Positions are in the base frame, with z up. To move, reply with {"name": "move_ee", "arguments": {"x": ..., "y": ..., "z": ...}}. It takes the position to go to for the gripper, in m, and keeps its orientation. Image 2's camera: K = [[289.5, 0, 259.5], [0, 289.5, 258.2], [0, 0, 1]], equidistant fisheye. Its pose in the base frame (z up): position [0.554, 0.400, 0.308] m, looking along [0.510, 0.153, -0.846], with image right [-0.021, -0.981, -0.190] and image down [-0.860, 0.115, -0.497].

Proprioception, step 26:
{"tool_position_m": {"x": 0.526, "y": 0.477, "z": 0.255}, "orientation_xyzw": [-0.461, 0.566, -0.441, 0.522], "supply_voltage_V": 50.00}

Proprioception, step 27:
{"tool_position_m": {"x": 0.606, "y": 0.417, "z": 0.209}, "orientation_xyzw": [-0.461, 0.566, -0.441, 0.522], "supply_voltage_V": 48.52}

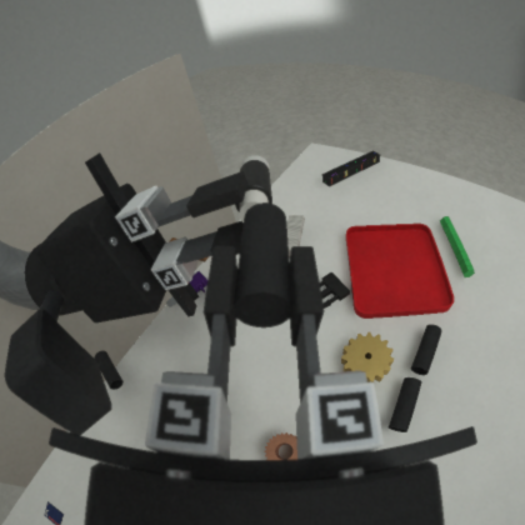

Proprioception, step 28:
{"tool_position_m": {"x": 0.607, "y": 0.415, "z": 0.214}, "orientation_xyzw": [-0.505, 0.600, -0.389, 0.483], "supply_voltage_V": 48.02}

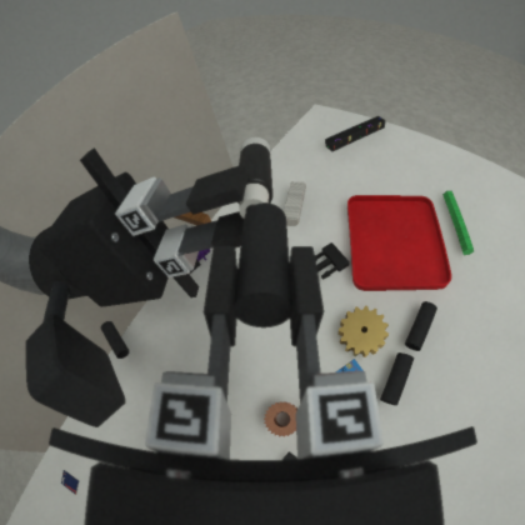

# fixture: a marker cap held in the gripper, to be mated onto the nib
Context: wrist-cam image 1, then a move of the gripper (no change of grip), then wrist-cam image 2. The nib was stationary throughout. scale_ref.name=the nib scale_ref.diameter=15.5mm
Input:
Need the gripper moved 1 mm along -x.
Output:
{"name": "move_ee", "arguments": {"x": 0.606, "y": 0.415, "z": 0.214}}
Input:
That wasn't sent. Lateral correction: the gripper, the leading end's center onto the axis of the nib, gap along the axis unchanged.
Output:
{"name": "move_ee", "arguments": {"x": 0.607, "y": 0.421, "z": 0.212}}
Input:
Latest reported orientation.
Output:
[-0.505, 0.600, -0.389, 0.483]
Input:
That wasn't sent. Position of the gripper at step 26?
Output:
{"x": 0.526, "y": 0.477, "z": 0.255}
